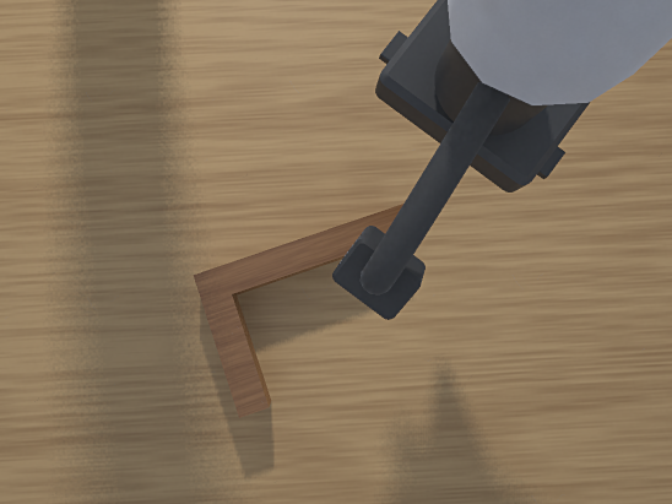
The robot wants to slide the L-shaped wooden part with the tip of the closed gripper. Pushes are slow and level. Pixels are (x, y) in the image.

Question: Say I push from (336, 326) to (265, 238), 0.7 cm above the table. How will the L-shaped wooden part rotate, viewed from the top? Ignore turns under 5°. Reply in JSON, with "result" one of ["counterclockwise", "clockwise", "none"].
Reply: {"result": "counterclockwise"}
